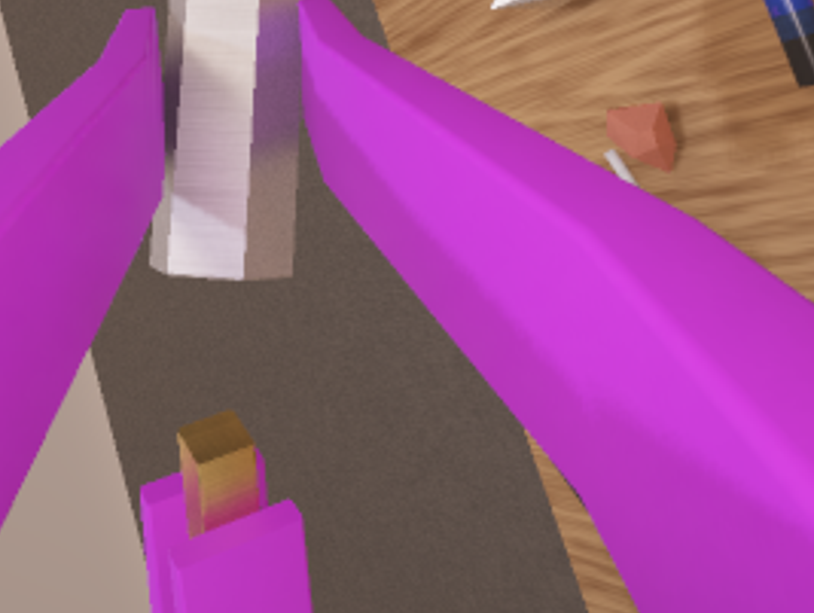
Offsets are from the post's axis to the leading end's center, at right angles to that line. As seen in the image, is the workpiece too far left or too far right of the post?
Too far right
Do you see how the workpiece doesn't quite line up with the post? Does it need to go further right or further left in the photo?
It needs to go further left.
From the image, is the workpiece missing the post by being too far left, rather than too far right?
No
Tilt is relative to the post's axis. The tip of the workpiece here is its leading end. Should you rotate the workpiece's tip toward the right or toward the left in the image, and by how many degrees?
Toward the right, 9°
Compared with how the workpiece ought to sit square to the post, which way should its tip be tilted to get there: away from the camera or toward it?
Away from the camera
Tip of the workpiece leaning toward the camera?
Yes
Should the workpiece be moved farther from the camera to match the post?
Yes
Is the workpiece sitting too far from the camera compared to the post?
No
